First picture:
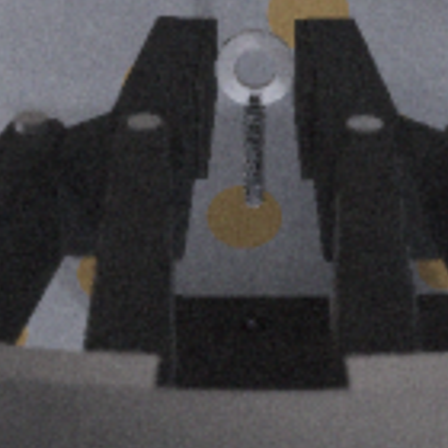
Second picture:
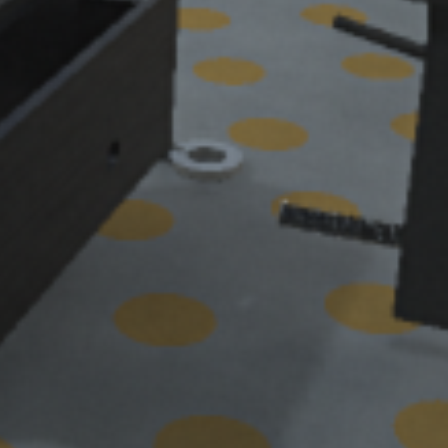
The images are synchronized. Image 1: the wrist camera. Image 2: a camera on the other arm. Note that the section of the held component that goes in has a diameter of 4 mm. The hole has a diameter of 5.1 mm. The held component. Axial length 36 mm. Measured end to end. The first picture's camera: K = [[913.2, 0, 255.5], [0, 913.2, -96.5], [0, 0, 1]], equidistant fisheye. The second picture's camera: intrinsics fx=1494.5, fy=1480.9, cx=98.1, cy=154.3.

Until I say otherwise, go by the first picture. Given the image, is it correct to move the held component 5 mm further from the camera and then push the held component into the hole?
No. That move goes the wrong way. Move the held component 5 mm nearer to the camera. Then push it straight in.
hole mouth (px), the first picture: (252, 327)
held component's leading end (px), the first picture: (254, 202)
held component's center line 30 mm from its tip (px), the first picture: (255, 61)
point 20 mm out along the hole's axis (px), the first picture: (253, 247)
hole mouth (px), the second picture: (113, 154)
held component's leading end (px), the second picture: (280, 213)
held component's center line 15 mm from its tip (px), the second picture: (376, 232)
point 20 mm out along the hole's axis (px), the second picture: (233, 177)
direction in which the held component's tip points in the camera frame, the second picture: [-0.93, -0.18, 0.32]
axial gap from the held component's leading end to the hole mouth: 28 mm
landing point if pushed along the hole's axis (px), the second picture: (112, 180)
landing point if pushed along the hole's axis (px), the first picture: (253, 314)

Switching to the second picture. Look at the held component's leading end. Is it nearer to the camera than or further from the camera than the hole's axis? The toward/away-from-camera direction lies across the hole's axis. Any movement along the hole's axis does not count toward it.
further
